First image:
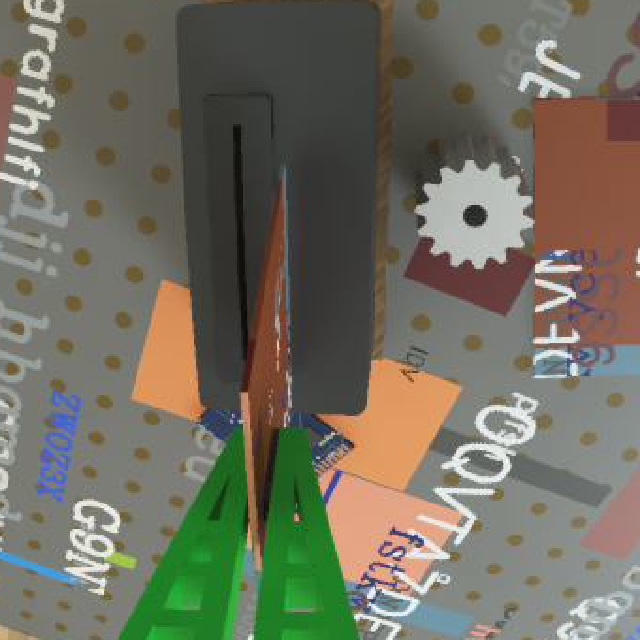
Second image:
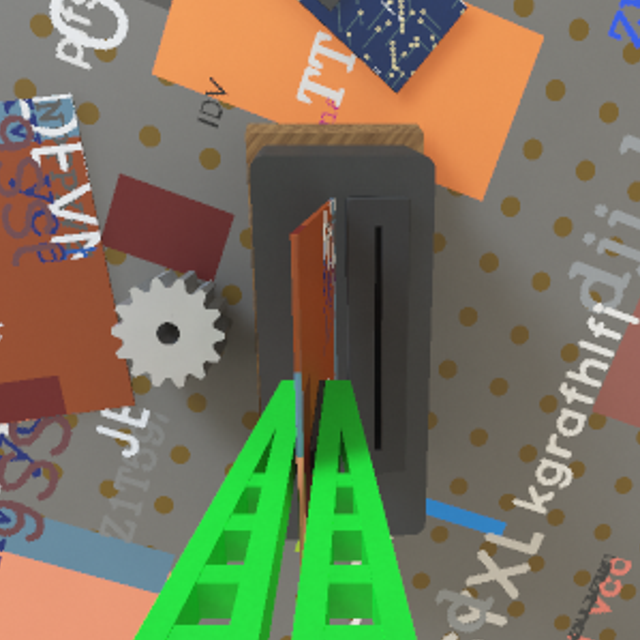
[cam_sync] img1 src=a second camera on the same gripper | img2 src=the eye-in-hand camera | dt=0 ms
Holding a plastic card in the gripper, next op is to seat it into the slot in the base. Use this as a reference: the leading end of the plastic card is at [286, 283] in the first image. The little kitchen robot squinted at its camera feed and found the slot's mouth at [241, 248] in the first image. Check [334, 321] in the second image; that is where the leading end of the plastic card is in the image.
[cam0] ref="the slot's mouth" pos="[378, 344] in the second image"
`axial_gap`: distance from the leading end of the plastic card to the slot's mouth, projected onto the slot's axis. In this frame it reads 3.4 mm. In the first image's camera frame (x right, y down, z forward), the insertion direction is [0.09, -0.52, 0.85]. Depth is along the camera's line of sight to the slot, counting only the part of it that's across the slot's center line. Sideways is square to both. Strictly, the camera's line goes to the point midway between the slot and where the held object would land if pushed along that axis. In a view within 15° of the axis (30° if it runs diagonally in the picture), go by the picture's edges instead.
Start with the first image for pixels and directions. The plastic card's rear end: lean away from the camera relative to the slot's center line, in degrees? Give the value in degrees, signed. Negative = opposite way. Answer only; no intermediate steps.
2

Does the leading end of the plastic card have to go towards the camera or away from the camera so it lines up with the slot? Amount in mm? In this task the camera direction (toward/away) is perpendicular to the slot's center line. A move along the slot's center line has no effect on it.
towards, 1 mm

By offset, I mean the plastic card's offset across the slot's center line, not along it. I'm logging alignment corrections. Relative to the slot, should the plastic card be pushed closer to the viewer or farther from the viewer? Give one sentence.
It should be pushed closer to the viewer.

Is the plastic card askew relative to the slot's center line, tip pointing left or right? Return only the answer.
left

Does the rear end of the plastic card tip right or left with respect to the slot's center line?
right
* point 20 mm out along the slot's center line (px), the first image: [221, 280]
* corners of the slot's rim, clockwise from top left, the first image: [233, 129], [240, 129], [249, 357], [242, 357]
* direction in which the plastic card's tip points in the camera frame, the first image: [0.00, -0.59, 0.81]
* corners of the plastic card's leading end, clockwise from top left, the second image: [330, 205], [334, 205], [337, 428], [333, 428]
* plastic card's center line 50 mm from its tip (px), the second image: [319, 379]
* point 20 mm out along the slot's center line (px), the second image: [387, 372]
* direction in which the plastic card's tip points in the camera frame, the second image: [0.00, -0.28, 0.96]
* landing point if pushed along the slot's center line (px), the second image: [333, 317]
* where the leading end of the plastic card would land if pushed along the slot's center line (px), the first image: [288, 278]
